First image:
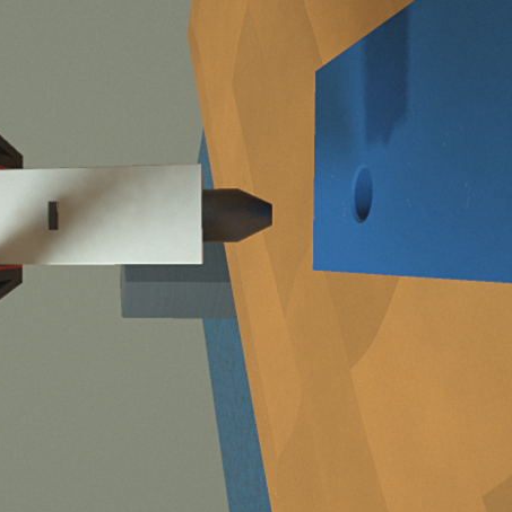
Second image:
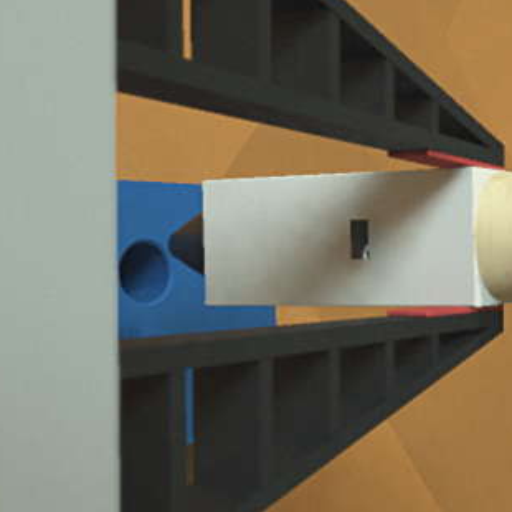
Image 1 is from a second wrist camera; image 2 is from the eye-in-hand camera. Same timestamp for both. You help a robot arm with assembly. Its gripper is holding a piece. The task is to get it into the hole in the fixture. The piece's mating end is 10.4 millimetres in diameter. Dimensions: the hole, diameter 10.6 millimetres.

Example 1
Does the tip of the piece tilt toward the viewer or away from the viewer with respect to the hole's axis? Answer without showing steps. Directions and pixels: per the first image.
toward
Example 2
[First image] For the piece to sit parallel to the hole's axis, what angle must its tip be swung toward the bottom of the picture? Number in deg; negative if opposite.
+1
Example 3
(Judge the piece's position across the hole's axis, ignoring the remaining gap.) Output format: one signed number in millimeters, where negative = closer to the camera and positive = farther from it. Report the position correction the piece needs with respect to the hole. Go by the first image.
9.7
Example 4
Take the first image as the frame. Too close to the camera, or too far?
Too close.
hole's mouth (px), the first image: (361, 193)
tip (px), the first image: (271, 214)
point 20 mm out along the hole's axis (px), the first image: (260, 193)
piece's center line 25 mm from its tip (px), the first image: (139, 216)
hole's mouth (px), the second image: (146, 272)
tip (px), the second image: (176, 245)
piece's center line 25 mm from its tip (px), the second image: (309, 241)
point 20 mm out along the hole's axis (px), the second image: (223, 273)
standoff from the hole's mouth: 20.1 mm
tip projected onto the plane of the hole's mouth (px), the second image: (99, 245)
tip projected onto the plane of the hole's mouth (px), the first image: (379, 215)
